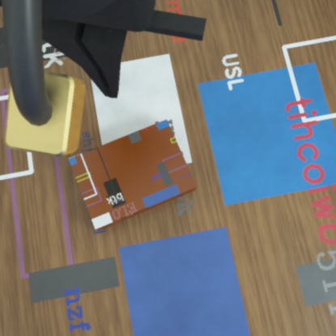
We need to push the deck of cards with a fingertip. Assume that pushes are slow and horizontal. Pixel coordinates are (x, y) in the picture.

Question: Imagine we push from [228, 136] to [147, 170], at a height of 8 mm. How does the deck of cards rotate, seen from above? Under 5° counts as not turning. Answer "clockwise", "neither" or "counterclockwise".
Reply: neither
